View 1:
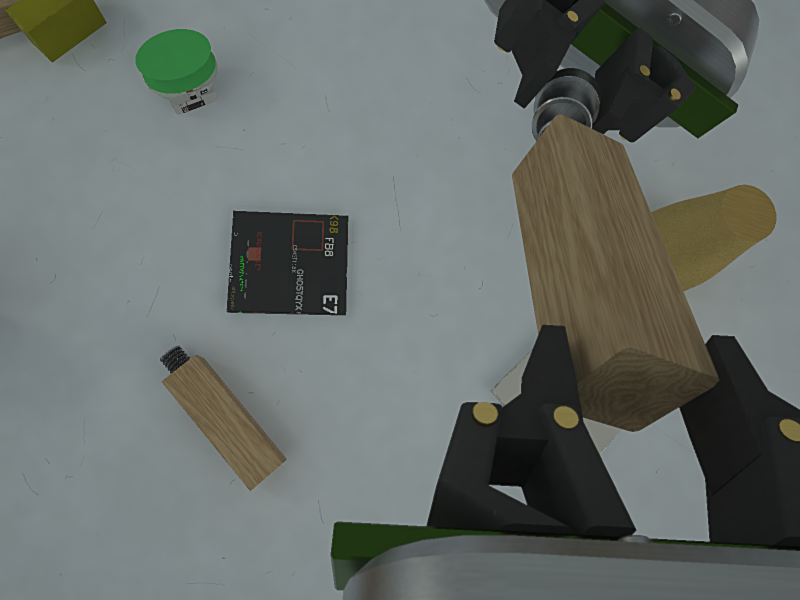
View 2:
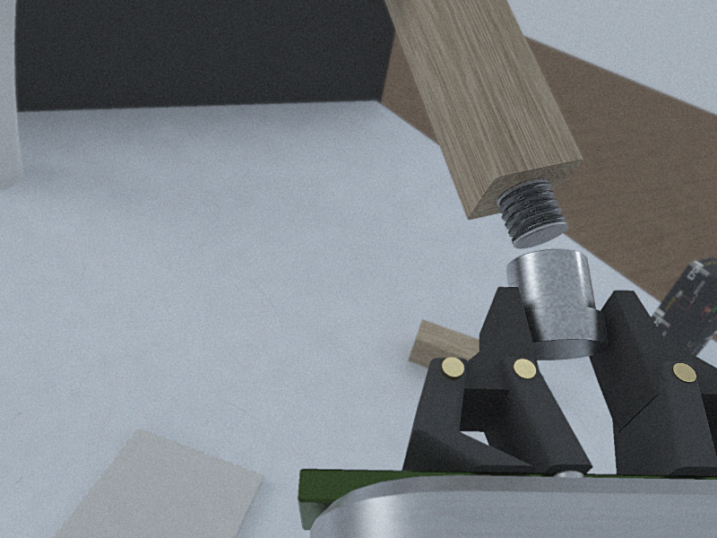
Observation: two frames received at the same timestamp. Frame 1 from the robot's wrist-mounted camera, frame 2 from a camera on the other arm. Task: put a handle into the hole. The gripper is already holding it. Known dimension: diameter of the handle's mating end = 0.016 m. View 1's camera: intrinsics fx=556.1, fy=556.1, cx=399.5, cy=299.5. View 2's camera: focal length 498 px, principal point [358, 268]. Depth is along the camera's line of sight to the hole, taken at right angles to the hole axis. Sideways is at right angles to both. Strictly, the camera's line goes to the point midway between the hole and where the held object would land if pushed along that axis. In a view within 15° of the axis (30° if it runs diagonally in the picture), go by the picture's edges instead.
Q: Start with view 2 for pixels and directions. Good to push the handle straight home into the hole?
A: No. Tilt the handle's tail end 14° right and 10° away from the camera, pivoting on its tip. Then slide it straight in.
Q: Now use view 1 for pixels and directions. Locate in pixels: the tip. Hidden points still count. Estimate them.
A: [559, 137]
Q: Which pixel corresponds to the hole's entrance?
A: [561, 126]
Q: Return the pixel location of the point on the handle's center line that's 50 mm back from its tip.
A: [586, 233]
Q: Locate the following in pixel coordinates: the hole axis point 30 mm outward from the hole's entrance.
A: [550, 167]
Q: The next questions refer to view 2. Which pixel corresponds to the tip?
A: [541, 237]
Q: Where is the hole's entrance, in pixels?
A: [545, 263]
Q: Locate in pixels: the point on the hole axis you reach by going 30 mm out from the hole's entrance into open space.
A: [533, 170]
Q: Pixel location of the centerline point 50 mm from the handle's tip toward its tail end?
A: [479, 92]
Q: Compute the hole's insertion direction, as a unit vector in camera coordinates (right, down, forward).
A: [-0.02, 0.93, -0.38]
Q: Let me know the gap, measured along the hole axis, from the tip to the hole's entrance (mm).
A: 8 mm
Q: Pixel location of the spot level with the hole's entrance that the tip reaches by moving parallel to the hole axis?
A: [544, 263]
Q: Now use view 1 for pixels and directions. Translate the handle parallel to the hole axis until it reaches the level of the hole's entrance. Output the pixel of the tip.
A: [561, 127]
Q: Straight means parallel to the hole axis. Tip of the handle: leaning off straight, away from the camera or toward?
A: Toward
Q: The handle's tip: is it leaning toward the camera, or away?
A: toward
